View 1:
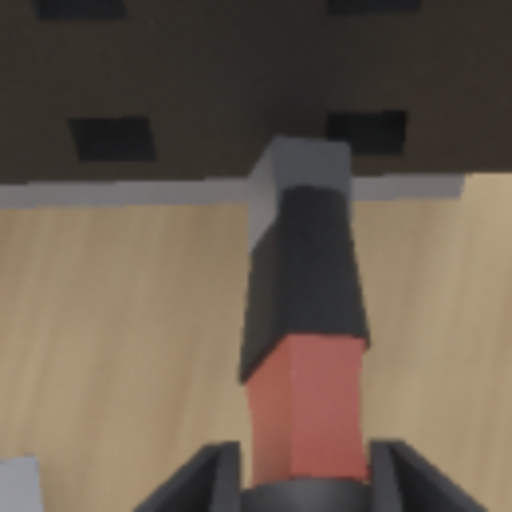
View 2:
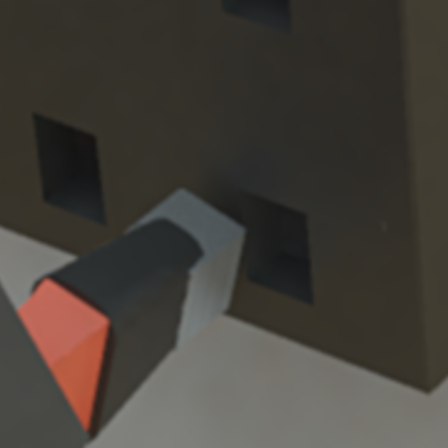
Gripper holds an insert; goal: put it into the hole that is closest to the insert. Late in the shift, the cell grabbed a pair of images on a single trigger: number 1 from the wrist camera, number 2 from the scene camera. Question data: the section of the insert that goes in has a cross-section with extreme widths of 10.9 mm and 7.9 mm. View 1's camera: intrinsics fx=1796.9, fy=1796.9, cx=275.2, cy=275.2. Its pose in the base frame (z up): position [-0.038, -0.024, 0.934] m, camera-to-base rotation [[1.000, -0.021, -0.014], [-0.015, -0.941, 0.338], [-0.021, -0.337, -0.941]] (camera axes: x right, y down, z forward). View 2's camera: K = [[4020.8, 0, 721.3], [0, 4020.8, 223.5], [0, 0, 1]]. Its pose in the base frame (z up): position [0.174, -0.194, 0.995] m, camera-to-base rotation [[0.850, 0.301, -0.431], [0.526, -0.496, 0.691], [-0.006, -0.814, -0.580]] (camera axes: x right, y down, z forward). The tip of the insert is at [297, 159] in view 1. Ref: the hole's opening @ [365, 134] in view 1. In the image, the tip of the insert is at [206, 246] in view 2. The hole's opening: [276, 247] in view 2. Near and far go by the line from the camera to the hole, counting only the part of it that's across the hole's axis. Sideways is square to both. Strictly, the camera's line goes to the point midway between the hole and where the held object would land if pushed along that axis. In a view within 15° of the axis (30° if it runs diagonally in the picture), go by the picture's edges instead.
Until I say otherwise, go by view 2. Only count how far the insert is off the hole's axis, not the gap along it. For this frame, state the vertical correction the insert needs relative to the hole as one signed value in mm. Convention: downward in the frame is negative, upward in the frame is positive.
-4 mm
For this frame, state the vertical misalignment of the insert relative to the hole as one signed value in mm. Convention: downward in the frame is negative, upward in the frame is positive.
+4 mm
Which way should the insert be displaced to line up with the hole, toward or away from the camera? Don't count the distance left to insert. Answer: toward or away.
toward
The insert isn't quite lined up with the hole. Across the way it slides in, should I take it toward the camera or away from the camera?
toward
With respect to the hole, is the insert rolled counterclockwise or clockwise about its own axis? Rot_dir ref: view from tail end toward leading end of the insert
Clockwise
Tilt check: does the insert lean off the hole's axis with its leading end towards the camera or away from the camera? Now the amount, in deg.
0°
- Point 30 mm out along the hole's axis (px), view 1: [375, 419]
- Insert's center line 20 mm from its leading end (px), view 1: [302, 345]
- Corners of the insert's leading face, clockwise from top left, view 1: [274, 135], [347, 142], [318, 182], [249, 176]
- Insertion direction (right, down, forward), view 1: [-0.02, -0.94, 0.34]
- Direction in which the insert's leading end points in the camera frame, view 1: [-0.02, -0.94, 0.34]
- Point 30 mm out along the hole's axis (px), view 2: [80, 410]
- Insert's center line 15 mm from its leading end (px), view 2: [110, 324]
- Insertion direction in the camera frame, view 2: [0.53, -0.50, 0.69]
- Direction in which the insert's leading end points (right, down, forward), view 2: [0.52, -0.49, 0.70]
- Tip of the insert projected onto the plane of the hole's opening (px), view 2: [220, 235]
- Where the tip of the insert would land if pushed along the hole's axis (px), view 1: [297, 140]
